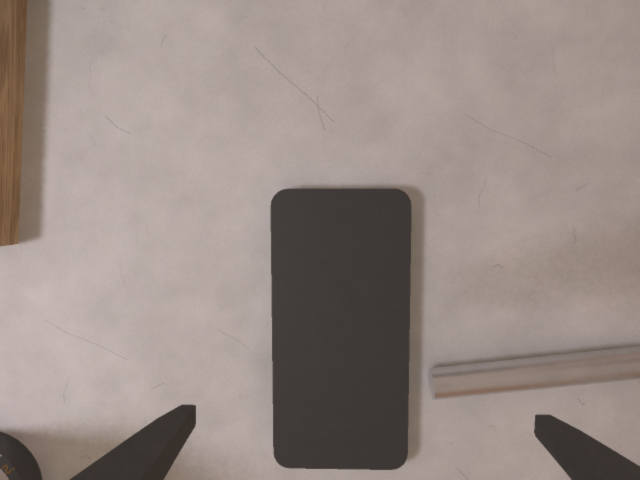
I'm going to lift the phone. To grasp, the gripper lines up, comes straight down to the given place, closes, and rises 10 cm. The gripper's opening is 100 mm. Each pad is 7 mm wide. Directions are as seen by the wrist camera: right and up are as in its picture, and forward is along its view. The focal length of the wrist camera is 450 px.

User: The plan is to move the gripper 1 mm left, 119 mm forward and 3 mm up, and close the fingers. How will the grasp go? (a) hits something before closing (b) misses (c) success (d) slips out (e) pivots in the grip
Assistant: c

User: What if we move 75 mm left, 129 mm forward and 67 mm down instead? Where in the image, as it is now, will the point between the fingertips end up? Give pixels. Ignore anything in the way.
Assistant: (213, 446)

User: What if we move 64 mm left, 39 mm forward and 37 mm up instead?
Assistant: (185, 281)

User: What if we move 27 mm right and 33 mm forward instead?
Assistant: (426, 383)

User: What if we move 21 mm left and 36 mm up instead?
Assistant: (293, 297)

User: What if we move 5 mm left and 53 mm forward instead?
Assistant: (339, 367)

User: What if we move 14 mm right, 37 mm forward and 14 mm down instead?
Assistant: (390, 417)

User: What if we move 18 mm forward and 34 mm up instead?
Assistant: (358, 295)
